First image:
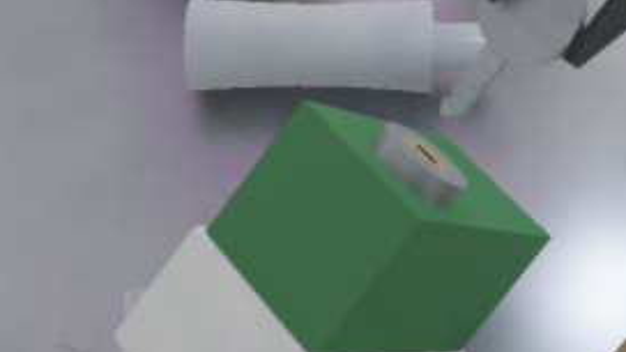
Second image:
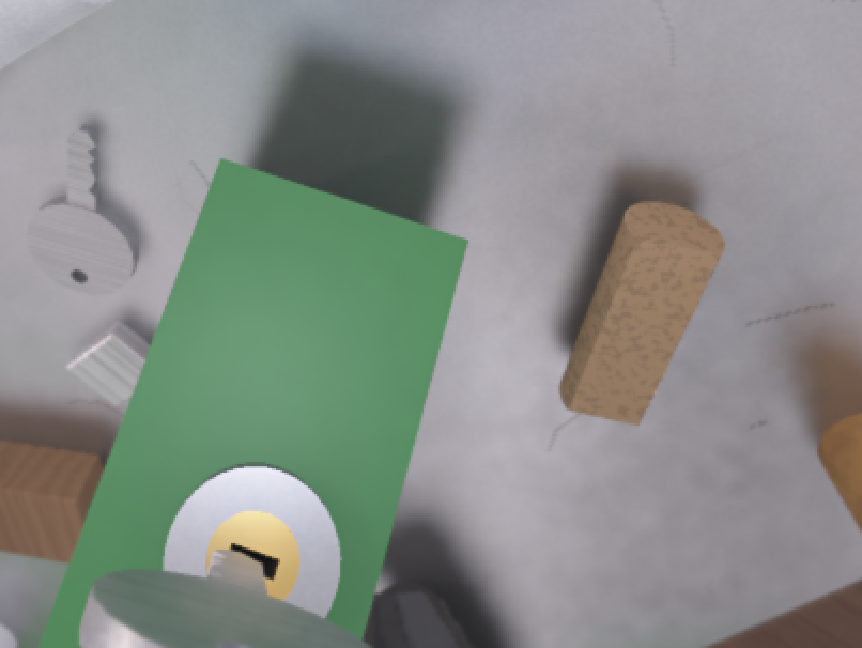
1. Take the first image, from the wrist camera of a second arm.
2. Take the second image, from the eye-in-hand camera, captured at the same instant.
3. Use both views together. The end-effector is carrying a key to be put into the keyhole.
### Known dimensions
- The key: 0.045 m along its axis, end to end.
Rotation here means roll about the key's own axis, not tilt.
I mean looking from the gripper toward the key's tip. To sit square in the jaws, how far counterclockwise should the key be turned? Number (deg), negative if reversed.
+20
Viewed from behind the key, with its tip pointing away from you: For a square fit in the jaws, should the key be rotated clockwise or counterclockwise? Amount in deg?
counterclockwise, 20°
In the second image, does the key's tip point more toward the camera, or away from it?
away
